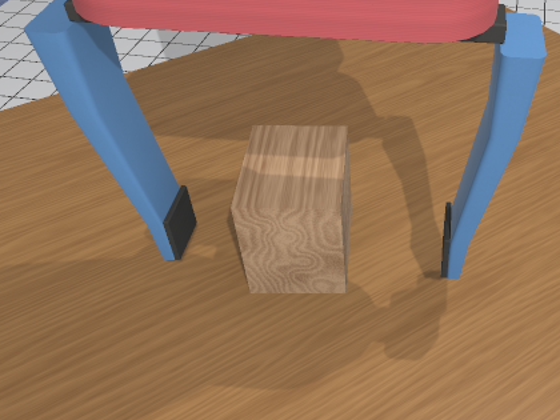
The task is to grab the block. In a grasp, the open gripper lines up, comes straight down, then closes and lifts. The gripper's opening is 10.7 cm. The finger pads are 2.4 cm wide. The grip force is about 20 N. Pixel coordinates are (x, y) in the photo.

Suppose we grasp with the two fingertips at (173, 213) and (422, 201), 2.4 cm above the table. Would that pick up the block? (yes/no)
yes
